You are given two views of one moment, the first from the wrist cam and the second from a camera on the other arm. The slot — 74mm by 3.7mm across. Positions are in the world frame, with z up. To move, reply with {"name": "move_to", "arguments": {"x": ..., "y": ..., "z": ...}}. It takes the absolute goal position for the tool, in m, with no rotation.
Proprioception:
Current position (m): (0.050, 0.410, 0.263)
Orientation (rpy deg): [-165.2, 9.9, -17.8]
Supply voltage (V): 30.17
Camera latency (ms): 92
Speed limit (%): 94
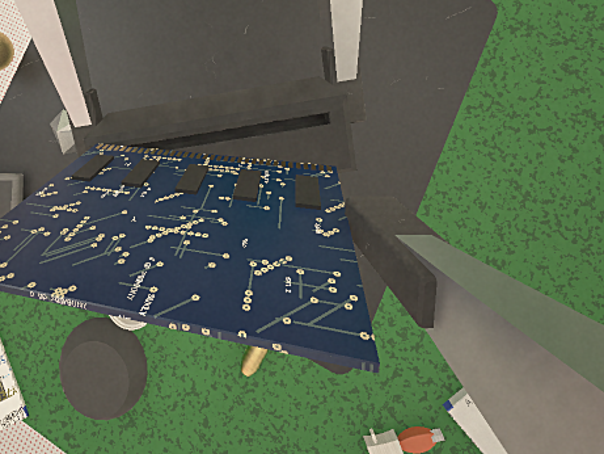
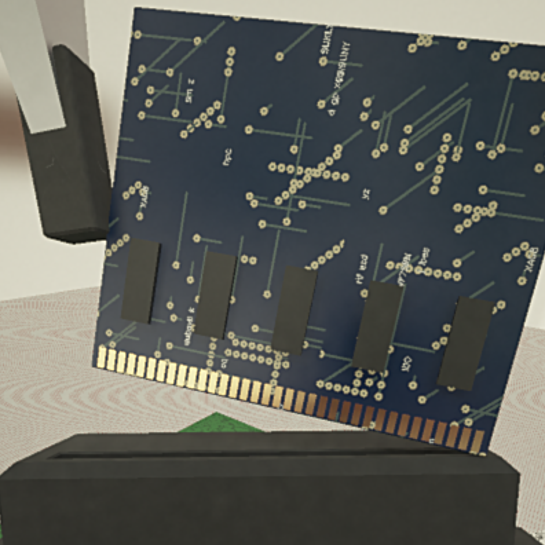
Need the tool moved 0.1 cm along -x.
{"name": "move_to", "arguments": {"x": 0.049, "y": 0.410, "z": 0.263}}
